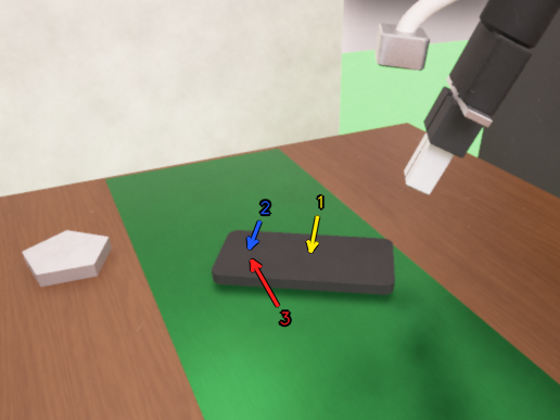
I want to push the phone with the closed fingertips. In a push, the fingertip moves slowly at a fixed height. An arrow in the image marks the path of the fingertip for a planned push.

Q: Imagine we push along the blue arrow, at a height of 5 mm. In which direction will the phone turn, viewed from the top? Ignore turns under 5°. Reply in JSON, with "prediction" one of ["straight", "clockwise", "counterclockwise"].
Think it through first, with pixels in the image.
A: The push goes from (259, 222) to (249, 247).
In the image, it goes mostly down.
The center of mass is at (306, 260).
The push's line passes left of the center of mass.
Pushing down, left of the center of mass, turns it counterclockwise.
Answer: {"prediction": "counterclockwise"}
